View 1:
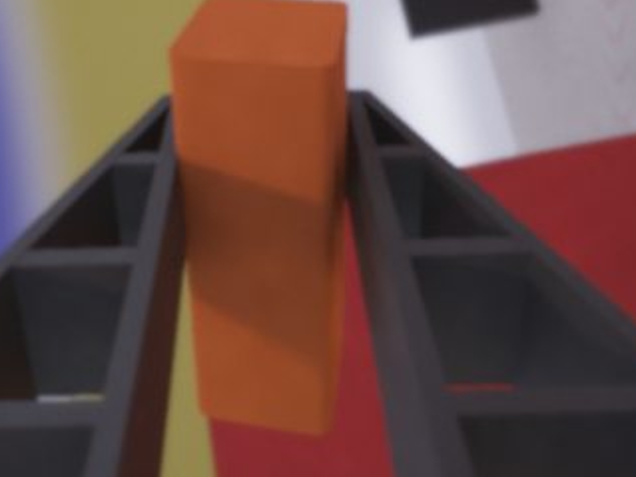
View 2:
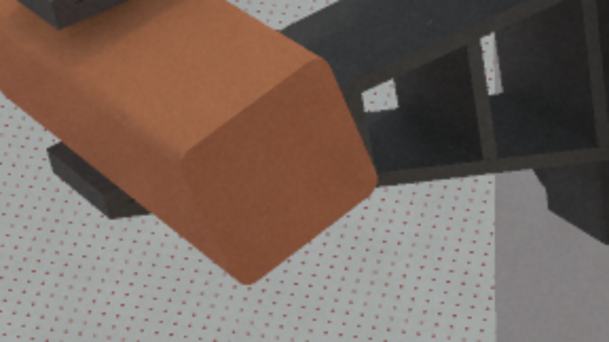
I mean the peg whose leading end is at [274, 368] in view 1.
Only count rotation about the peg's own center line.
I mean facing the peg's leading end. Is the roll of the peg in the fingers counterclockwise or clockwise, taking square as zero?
counterclockwise
